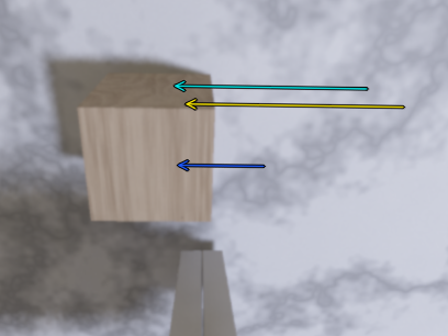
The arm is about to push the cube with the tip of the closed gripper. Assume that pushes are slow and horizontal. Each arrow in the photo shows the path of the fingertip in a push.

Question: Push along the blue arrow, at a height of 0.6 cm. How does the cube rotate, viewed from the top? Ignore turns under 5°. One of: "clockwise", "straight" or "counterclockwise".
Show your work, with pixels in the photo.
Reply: The push goes from (263, 166) to (178, 165).
In the photo, it goes mostly left.
The center of mass is at (155, 141). Projected to the push's height, it's at (159, 129).
The push's line passes below the center of mass.
Pushing left, below the center of mass, turns it clockwise.
Answer: clockwise
